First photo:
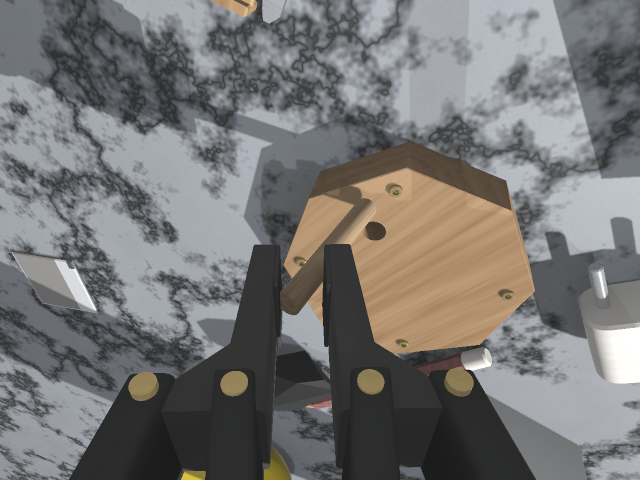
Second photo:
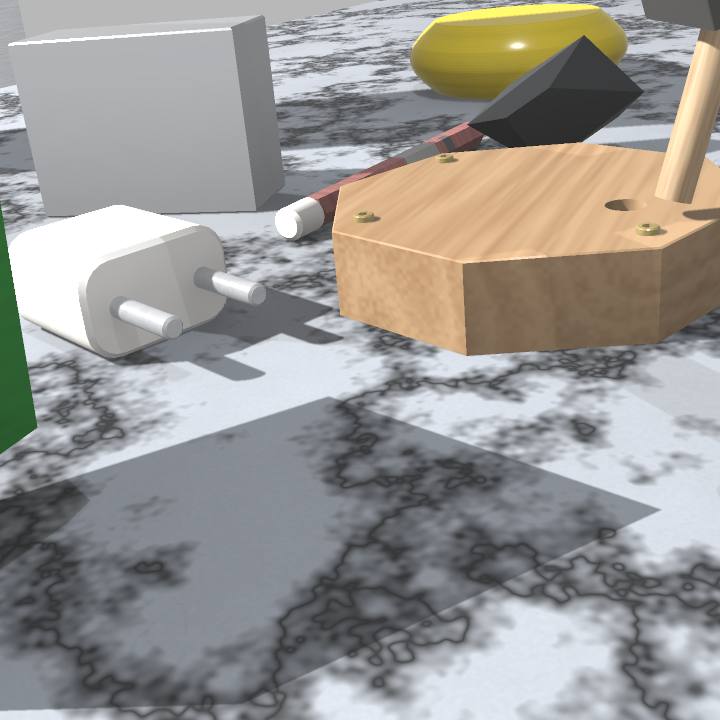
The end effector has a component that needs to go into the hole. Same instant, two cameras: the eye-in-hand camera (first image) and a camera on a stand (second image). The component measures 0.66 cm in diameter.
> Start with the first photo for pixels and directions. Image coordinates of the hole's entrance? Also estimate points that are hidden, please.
(374, 231)
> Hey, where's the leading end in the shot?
(366, 207)
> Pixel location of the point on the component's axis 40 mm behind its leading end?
(299, 289)
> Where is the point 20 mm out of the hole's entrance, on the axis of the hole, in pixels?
(365, 271)
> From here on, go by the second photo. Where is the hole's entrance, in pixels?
(625, 204)
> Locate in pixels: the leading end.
(672, 199)
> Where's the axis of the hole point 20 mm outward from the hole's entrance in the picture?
(628, 99)
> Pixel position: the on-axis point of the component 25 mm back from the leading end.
(713, 57)
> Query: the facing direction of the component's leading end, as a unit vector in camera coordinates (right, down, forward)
[-0.18, 0.93, 0.32]
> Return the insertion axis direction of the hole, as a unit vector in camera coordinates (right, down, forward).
[0.09, 0.91, 0.41]
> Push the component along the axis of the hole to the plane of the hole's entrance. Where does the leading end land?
(672, 217)
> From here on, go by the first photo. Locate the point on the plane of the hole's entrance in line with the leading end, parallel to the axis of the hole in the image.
(368, 201)
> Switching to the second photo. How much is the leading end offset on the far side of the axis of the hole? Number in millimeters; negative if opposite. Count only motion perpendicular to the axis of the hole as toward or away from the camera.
-8.3
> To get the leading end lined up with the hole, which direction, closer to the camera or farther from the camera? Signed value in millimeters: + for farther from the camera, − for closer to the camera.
8.3
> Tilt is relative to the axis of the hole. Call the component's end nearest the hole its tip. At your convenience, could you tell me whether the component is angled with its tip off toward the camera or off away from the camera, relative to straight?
Toward
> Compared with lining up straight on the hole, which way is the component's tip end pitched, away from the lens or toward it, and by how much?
Toward the lens, 10°
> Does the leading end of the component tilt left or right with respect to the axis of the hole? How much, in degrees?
left, 13°
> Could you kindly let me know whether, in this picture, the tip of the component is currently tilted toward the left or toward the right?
The tip is tilted toward the left.
